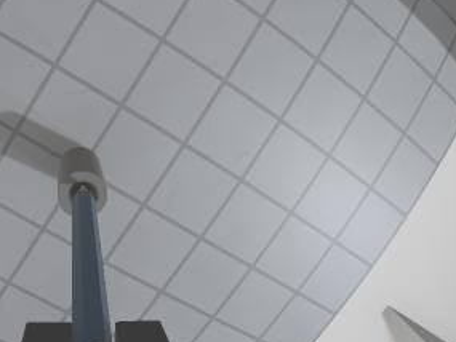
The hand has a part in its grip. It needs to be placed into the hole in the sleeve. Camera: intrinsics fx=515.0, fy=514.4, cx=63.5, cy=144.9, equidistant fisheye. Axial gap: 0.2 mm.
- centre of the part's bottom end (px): (82, 186)
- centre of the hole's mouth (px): (82, 195)
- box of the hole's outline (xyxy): [68, 182, 96, 208]
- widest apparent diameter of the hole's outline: 28 px
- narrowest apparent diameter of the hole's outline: 26 px
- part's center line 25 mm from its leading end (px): (84, 208)
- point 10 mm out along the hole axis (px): (83, 203)
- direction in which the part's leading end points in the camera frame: [0.01, -0.26, 0.97]
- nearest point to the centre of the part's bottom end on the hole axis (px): (82, 195)
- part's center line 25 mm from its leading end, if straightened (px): (84, 207)
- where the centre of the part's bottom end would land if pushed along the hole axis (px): (82, 186)

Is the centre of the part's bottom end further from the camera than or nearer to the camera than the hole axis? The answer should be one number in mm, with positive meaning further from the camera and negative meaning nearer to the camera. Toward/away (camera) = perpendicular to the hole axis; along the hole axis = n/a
-4.0

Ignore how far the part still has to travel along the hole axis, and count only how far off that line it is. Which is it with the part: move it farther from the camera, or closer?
Move it farther from the camera, 4.0 mm.

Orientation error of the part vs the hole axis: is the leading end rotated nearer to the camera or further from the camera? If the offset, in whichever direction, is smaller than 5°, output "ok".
ok

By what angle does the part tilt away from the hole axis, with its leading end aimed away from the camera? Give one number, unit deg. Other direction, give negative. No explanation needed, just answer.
-1

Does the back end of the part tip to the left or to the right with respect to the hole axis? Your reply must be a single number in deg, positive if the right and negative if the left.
-1

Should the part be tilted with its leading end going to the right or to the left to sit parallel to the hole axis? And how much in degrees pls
left, 1°
